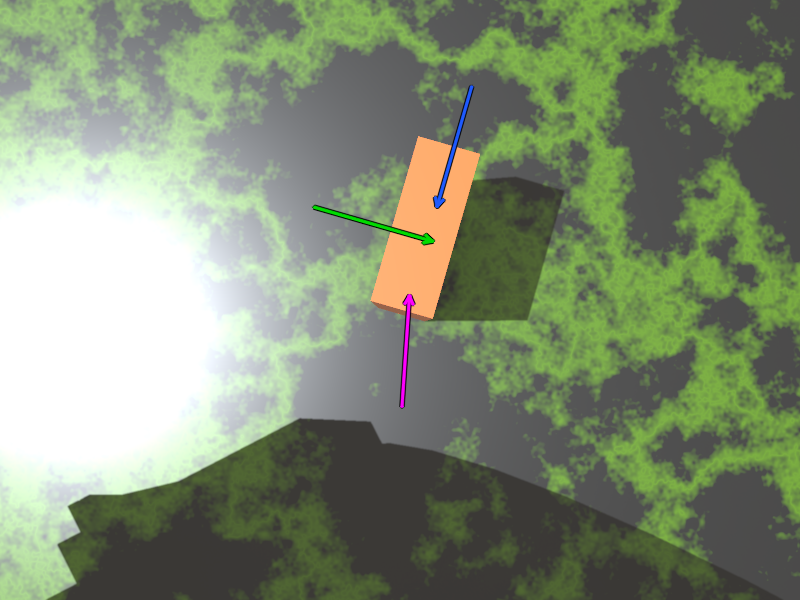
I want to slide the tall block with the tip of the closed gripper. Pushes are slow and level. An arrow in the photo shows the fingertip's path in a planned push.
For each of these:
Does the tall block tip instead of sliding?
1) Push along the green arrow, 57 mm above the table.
Yes.
